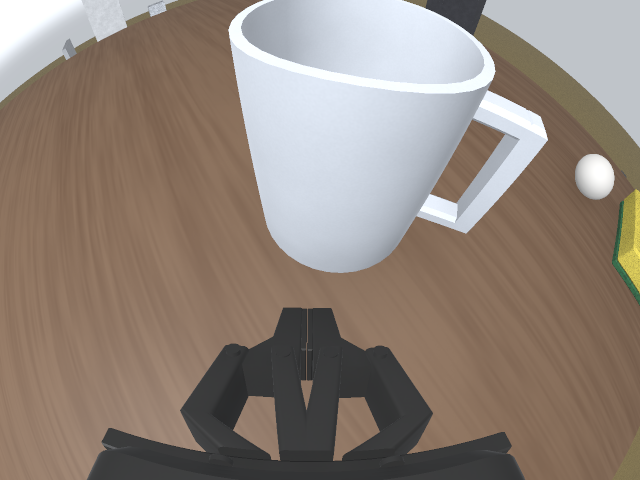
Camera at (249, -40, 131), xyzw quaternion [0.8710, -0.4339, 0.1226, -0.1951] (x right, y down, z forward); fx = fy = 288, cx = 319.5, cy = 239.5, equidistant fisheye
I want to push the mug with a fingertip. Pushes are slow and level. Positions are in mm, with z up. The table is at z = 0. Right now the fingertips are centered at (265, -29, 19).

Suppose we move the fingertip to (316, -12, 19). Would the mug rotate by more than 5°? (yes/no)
no

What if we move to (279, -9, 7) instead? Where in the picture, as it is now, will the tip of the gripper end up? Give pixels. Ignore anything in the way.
(291, 276)
